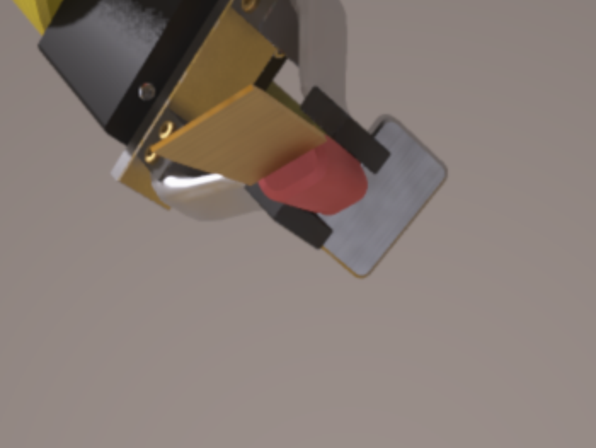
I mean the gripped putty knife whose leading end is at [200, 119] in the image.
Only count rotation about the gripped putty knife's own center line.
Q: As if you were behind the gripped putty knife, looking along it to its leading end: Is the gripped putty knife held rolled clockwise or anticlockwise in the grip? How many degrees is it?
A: anticlockwise, 24°

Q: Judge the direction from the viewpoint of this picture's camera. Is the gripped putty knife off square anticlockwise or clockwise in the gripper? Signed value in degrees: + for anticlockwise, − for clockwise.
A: -24

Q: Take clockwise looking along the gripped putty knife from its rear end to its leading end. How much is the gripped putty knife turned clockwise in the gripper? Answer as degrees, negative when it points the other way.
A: -24

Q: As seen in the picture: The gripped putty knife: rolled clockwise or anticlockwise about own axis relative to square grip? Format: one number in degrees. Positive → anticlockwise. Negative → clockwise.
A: -24
